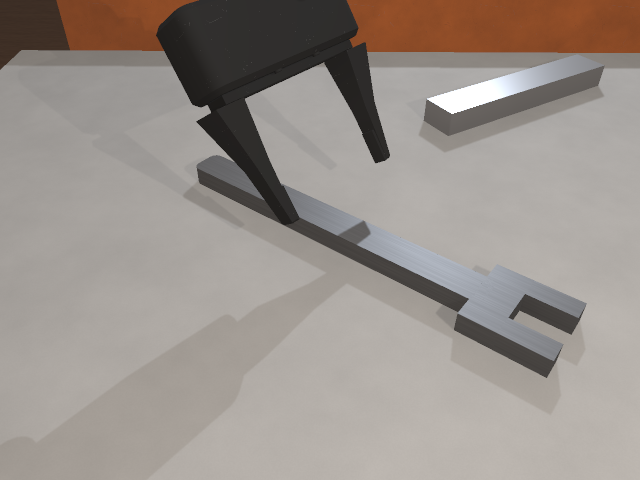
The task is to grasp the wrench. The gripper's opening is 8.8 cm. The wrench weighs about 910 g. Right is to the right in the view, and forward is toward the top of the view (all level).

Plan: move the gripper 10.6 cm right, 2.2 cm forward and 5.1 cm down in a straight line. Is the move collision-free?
No.
